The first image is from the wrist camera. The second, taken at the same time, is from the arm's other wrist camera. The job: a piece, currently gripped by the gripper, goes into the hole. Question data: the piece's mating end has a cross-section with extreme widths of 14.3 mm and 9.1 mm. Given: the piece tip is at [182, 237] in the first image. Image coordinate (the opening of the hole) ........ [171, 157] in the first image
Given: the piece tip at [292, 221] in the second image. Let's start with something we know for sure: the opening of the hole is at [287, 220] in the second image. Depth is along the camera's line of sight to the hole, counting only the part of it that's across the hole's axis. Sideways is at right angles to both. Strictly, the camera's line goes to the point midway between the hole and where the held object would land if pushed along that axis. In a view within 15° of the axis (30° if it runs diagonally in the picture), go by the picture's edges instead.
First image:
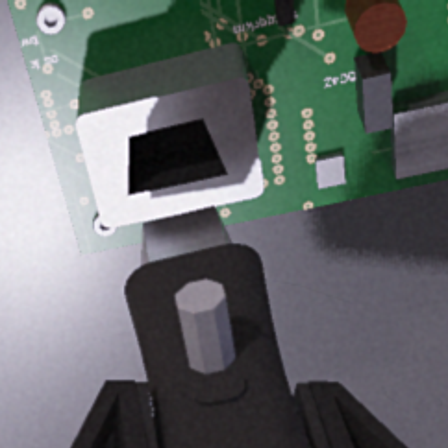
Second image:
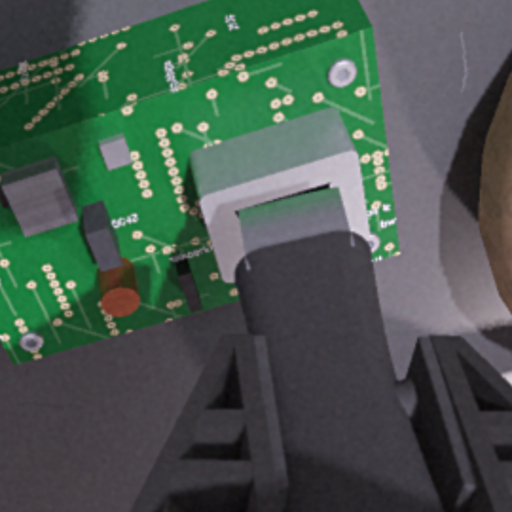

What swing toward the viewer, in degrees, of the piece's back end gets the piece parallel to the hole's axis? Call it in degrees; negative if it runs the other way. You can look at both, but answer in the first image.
+3

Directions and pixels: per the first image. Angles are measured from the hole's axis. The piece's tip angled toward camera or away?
toward

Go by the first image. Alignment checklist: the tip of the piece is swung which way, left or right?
left

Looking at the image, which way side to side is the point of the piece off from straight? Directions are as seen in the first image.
Left

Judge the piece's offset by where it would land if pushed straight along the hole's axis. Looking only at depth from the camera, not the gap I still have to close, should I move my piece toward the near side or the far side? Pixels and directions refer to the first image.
Toward the near side.

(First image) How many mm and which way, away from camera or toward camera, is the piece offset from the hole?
7.8 mm away from the camera.
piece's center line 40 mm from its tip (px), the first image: [228, 436]
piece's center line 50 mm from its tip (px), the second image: [349, 493]
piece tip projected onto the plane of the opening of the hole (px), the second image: [278, 181]
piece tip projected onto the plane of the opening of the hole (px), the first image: [180, 202]

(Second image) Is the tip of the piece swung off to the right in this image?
Yes.
